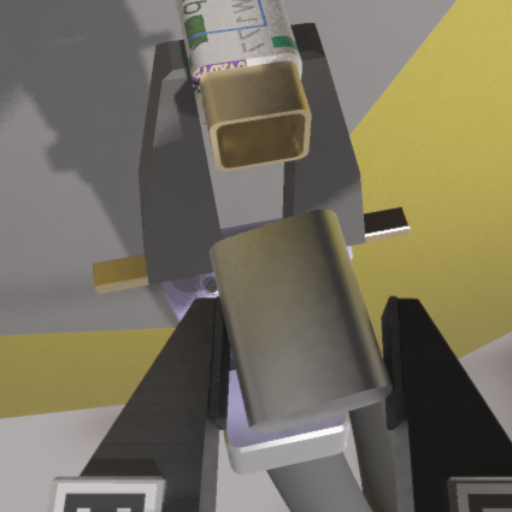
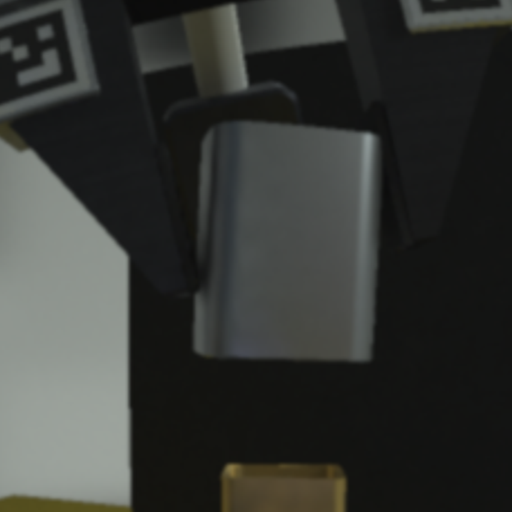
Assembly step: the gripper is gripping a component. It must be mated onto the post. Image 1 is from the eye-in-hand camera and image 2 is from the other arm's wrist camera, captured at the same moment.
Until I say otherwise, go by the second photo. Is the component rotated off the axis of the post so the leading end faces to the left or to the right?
left
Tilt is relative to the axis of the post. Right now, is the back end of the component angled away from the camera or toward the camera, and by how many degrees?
Toward the camera, 2.8 degrees
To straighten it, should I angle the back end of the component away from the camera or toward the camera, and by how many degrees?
Away from the camera, 2.8 degrees
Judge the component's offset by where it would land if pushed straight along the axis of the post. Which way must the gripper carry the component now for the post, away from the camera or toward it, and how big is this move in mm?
Away from the camera, 7.7 mm.
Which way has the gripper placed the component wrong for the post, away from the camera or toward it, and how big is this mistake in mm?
Toward the camera, 7.7 mm.
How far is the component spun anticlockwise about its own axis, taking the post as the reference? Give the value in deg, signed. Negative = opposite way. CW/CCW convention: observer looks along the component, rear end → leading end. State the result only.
+12.7
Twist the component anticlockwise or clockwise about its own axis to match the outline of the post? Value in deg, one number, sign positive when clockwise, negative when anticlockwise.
+12.7
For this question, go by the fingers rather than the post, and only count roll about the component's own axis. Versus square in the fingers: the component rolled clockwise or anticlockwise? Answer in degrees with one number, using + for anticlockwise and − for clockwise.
+9.3
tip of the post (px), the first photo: (261, 142)
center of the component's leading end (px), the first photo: (278, 244)
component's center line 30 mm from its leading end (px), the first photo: (319, 394)
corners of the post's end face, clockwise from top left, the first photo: (208, 123), (312, 107), (308, 157), (216, 173)
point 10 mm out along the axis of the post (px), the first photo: (272, 183)
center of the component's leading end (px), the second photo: (279, 355)
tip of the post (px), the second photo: (283, 471)
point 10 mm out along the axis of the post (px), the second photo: (284, 410)
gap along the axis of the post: 18.9 mm
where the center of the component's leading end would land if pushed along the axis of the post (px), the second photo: (278, 478)
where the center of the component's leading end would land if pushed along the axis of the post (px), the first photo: (259, 166)
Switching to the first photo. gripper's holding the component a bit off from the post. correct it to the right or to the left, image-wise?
to the right
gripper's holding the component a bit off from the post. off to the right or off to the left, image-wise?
to the left
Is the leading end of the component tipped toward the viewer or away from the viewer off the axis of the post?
toward
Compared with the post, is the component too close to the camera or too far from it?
Too far
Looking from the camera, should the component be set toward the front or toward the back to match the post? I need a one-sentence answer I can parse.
It should be set toward the front.
